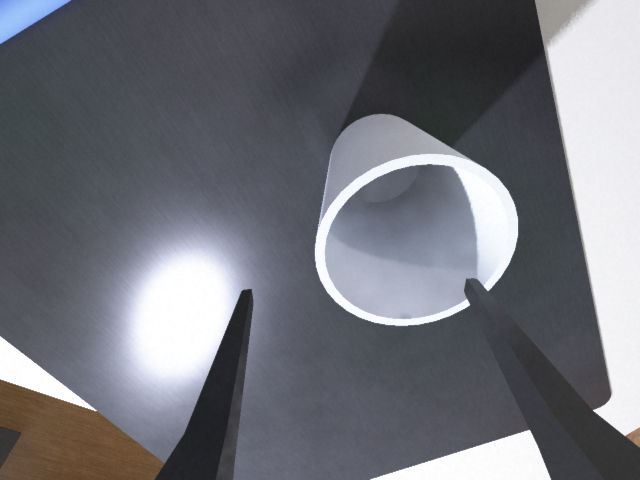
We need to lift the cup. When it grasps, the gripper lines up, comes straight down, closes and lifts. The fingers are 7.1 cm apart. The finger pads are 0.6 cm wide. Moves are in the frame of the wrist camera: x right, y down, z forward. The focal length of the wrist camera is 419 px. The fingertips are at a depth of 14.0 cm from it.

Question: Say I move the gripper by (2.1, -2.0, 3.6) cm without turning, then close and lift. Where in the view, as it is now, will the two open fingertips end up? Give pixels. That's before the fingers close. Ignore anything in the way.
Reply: (316, 235) and (485, 228)

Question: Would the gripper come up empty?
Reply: Yes

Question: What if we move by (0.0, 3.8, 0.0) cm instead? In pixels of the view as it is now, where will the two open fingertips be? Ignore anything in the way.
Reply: (252, 410) and (465, 398)

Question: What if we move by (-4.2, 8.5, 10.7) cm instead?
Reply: (210, 416) and (331, 409)

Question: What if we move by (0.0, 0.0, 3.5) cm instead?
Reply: (266, 283) and (435, 275)

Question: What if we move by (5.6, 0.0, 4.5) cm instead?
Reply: (397, 281) and (556, 273)

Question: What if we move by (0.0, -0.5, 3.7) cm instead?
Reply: (266, 270) and (434, 262)

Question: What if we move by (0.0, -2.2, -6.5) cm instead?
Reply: (193, 217) and (590, 199)

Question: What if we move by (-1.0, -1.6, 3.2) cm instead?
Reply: (240, 245) and (414, 237)
